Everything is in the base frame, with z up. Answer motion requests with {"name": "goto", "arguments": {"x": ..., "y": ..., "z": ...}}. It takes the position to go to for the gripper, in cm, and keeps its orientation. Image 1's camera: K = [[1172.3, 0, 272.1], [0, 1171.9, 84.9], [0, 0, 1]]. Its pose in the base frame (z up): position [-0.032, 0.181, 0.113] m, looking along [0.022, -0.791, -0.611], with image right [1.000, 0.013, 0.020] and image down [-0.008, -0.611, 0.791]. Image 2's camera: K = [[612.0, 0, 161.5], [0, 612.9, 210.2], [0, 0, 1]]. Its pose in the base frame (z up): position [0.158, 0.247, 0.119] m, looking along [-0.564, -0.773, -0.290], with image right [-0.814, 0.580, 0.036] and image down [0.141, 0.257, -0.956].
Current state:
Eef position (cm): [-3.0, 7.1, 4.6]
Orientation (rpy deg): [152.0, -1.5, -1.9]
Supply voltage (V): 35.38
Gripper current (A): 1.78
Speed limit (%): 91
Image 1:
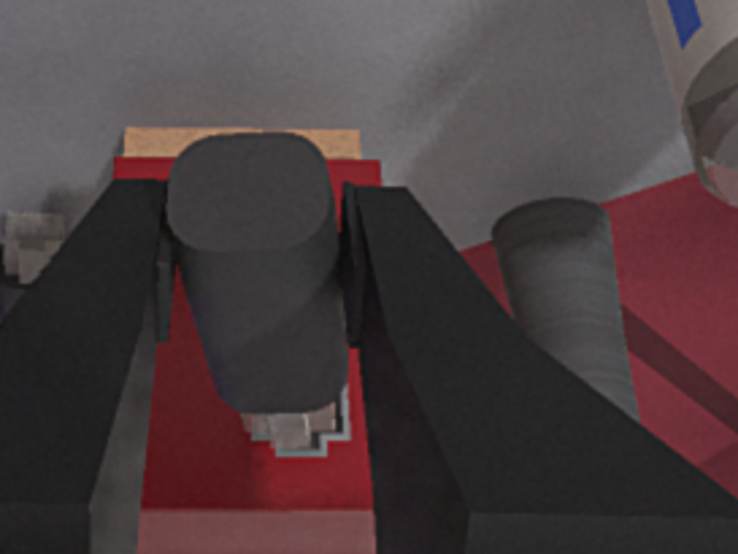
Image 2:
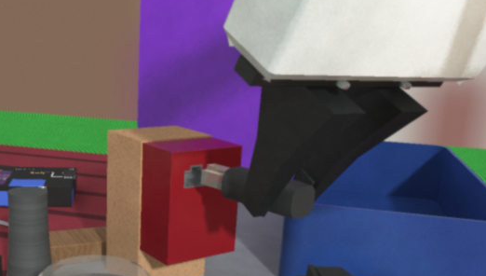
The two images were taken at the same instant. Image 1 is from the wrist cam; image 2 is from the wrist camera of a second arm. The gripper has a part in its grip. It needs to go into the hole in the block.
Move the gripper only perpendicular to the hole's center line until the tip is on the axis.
{"name": "goto", "arguments": {"x": -2.8, "y": 7.1, "z": 4.3}}
